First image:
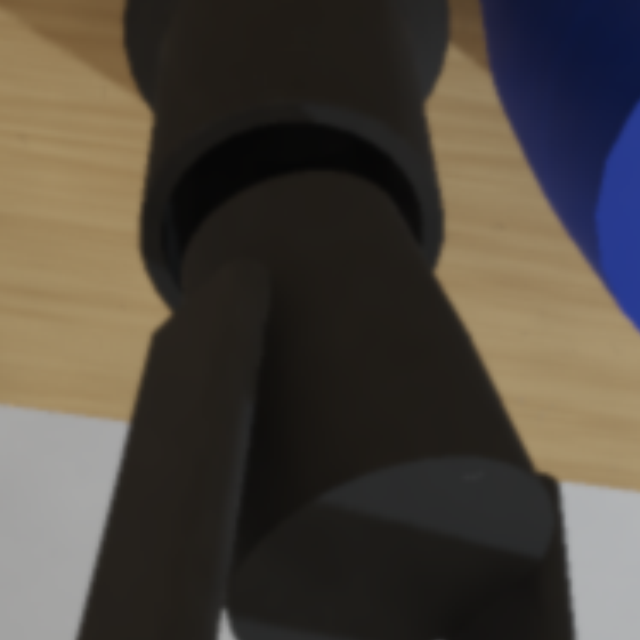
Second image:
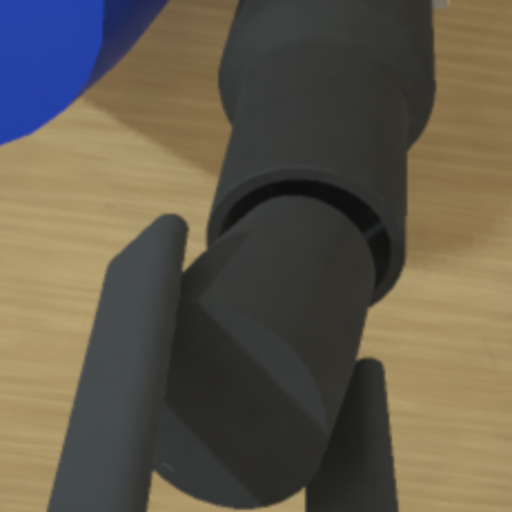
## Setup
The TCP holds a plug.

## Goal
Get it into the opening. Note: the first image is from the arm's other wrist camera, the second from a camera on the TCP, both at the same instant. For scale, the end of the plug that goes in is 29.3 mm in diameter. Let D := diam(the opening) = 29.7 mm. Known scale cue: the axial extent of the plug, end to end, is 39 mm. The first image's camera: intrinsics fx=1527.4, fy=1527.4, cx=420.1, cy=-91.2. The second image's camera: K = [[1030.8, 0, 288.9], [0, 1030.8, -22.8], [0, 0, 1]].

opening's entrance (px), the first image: (293, 235)
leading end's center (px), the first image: (293, 255)
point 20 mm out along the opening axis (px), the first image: (296, 349)
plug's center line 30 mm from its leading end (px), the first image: (366, 483)
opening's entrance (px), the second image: (304, 248)
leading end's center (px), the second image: (302, 264)
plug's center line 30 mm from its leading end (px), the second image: (239, 367)
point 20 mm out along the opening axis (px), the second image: (293, 336)
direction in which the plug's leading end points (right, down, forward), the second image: [0.31, -0.23, 0.92]
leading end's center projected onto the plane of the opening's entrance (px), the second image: (304, 248)
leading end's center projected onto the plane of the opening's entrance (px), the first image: (293, 235)

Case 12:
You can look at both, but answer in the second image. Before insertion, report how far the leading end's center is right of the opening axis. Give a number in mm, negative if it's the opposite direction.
0

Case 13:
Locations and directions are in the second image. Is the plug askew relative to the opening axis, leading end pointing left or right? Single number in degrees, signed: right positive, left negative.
13.4

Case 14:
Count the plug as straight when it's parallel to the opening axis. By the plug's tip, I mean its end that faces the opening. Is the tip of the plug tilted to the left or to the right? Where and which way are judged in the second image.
The tip is tilted to the right.

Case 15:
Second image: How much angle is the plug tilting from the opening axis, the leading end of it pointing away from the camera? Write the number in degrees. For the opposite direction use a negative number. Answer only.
11.2

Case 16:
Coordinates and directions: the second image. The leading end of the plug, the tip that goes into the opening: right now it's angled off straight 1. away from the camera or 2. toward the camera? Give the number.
1
